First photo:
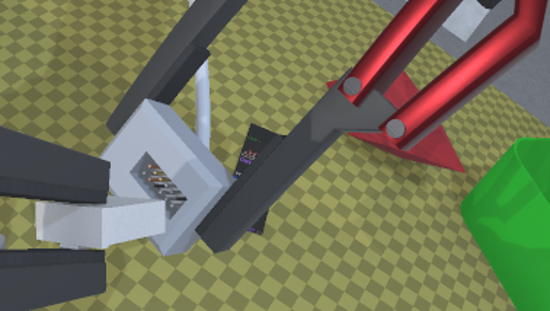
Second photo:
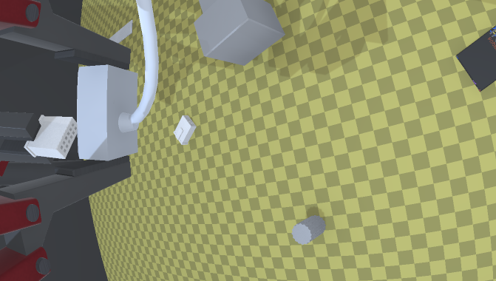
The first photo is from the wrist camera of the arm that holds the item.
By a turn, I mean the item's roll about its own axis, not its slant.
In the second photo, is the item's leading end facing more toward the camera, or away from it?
toward
